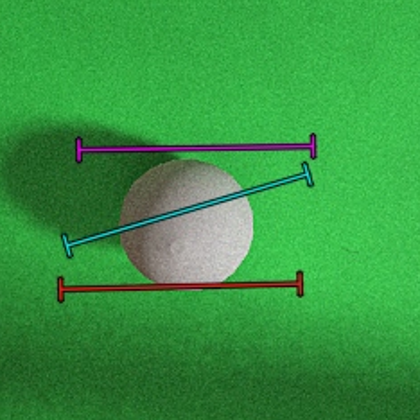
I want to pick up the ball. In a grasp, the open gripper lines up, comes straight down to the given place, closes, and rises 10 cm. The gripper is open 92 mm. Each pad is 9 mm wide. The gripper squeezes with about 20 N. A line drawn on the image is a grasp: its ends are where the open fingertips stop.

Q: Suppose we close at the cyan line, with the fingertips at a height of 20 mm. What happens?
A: It's held firmly, and lifts cleanly.
